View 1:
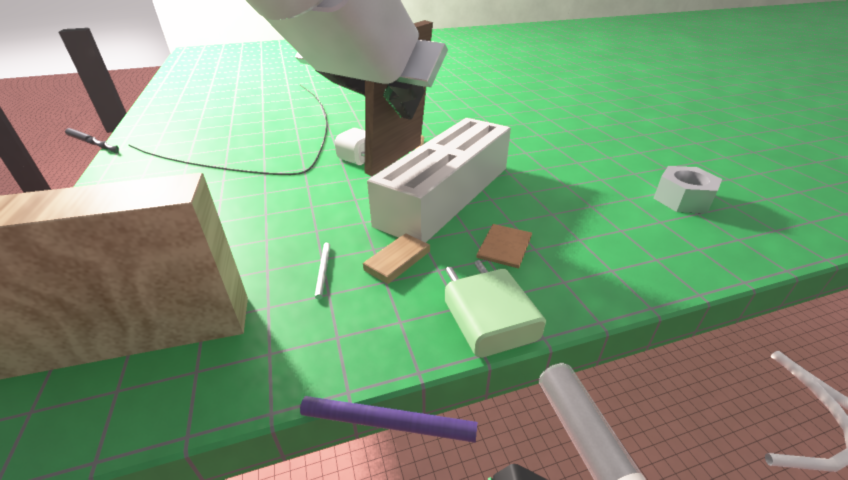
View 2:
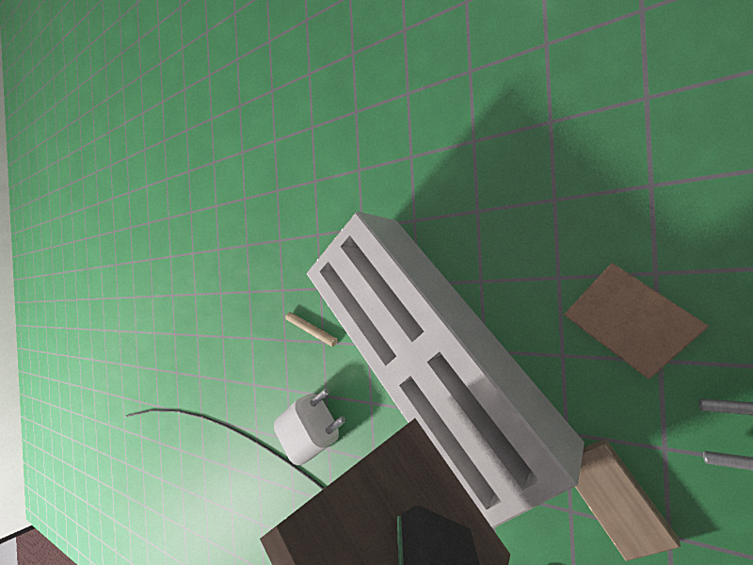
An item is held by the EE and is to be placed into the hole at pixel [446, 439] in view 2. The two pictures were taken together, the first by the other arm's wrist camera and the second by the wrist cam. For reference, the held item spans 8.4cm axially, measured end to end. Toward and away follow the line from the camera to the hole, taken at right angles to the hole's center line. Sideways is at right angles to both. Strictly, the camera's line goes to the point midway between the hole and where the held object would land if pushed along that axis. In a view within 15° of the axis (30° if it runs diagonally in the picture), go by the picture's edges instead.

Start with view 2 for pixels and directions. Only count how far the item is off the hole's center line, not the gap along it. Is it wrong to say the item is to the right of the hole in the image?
No
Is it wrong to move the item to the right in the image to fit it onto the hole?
Yes
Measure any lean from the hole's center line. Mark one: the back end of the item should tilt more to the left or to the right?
left
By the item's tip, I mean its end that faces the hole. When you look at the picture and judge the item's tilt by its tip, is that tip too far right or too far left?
The tip is too far left.
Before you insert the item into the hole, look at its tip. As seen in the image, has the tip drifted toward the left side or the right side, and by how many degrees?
The left side, 2 degrees
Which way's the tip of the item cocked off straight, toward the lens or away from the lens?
Away
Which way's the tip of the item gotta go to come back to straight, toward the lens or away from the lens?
Toward
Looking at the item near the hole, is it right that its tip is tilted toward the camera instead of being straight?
No
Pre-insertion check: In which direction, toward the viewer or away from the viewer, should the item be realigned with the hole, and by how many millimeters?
Toward the viewer, 7.4 mm
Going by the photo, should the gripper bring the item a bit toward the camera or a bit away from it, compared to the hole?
A bit toward the camera, 7.4 mm.
